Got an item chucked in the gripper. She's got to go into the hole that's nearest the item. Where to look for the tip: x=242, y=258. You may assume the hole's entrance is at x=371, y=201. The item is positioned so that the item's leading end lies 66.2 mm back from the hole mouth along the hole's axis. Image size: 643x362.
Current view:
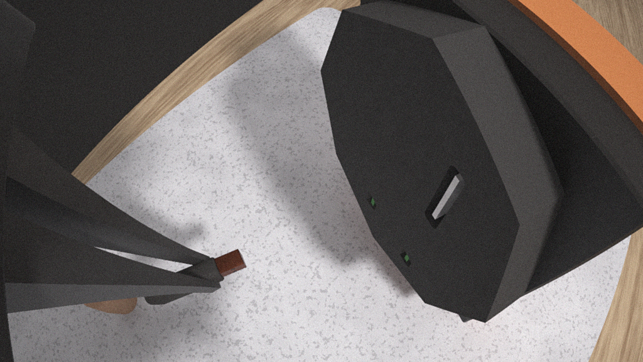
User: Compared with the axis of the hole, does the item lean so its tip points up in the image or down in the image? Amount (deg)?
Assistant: 0.0°
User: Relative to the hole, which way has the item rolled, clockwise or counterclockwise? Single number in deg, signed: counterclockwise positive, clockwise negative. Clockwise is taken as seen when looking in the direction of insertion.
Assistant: 0.0
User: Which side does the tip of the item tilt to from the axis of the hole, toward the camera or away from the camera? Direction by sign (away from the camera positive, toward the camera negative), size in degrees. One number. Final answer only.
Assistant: 0.0
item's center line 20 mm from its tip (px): x=203, y=275
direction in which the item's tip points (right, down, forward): [0.90, -0.38, 0.21]
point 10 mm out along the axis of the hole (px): x=353, y=210
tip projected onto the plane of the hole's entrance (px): x=371, y=201
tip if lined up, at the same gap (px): x=242, y=258
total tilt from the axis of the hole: 0.0°
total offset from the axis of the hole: 0 mm
